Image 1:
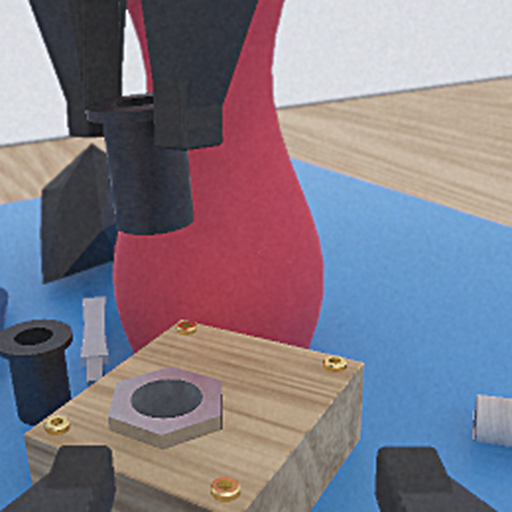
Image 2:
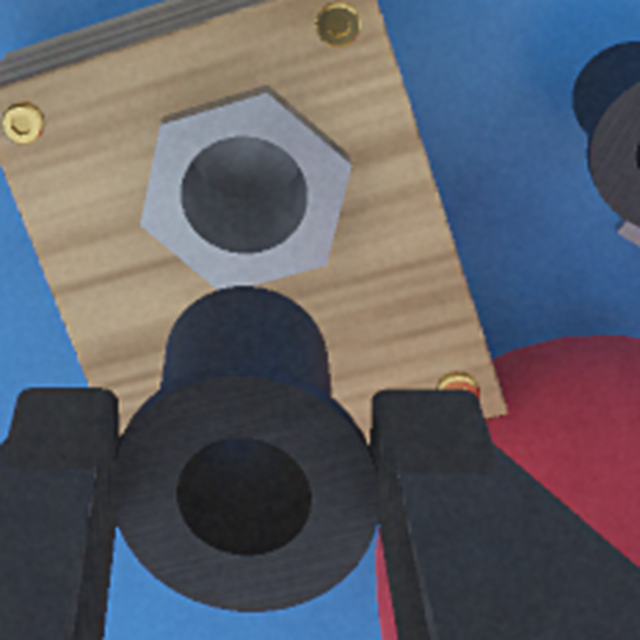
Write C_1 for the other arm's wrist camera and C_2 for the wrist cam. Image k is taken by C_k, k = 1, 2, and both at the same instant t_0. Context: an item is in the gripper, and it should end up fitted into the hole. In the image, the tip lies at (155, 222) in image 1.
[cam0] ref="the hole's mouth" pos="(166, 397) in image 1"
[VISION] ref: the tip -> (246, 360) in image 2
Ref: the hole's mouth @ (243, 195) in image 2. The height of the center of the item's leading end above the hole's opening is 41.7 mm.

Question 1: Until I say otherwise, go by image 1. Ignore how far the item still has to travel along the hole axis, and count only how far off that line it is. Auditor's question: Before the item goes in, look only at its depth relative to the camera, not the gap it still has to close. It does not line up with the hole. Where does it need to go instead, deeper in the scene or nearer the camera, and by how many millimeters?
Nearer the camera, 2.1 mm

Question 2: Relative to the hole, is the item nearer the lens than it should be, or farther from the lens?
Farther
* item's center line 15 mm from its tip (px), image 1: (147, 151)
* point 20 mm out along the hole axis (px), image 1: (160, 319)
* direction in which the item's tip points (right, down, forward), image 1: [0.11, 0.91, 0.39]
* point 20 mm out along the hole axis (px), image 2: (238, 257)
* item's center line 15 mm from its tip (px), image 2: (244, 436)
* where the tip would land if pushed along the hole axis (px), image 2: (254, 208)
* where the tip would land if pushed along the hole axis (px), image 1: (168, 392)

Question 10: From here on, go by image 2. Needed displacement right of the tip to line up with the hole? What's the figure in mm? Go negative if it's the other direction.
-1.5

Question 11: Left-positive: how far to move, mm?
1.5 mm

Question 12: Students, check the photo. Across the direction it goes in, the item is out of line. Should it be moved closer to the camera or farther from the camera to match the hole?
Closer

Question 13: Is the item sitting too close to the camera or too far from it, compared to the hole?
Too far

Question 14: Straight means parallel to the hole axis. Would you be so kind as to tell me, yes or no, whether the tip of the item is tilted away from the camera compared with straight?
Yes
